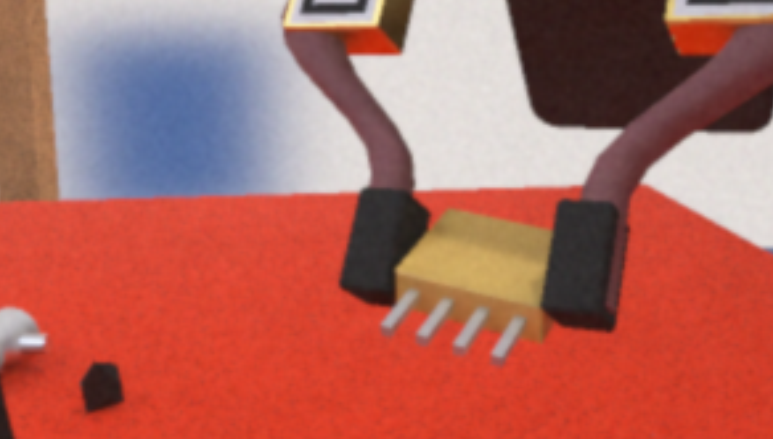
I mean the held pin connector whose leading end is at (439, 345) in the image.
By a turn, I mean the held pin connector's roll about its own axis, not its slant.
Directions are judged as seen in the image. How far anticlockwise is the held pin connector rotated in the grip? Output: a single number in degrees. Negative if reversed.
-9

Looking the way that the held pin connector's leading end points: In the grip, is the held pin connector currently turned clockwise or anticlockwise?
Anticlockwise

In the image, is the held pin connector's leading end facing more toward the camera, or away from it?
Toward

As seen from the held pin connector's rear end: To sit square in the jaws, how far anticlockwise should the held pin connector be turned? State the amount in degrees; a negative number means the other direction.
-9
